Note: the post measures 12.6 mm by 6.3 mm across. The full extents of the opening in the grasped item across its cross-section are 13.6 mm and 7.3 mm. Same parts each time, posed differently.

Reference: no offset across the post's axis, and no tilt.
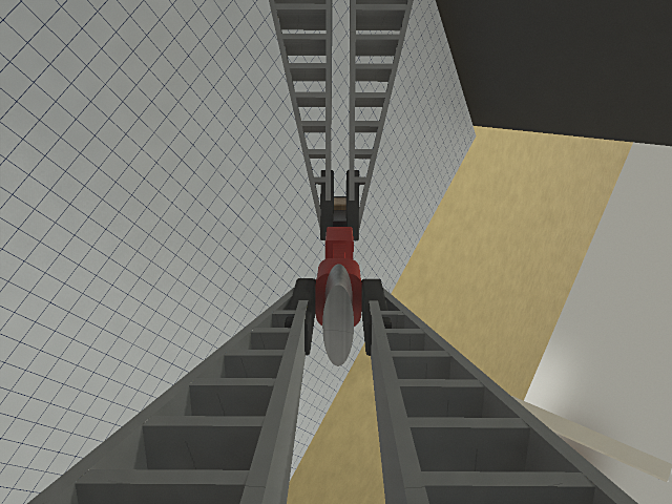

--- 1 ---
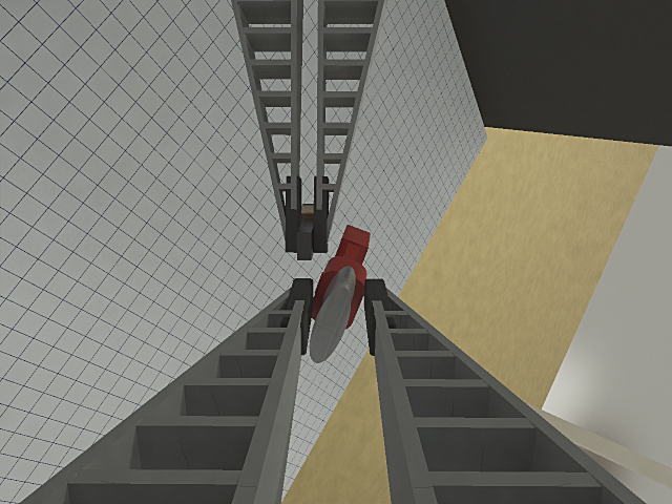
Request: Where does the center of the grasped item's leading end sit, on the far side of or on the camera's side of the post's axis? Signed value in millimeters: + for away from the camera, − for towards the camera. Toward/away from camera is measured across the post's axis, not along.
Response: -5.5
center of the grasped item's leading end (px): (352, 246)

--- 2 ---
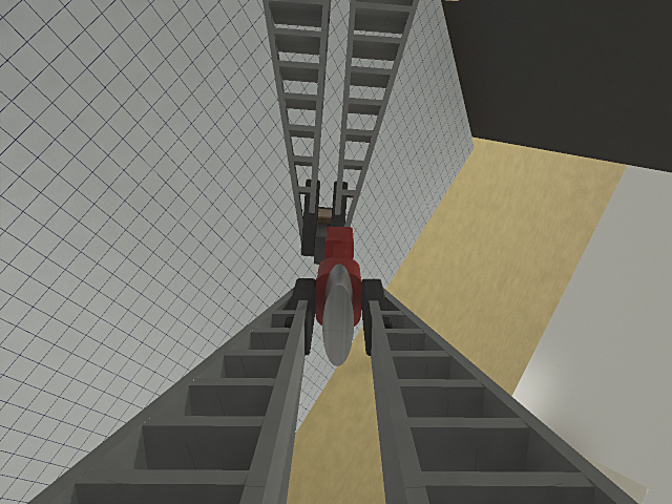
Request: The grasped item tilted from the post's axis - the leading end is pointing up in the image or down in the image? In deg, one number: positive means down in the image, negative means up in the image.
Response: 0
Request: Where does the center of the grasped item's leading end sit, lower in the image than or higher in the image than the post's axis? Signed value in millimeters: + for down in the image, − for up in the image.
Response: -2.4
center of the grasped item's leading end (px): (339, 246)
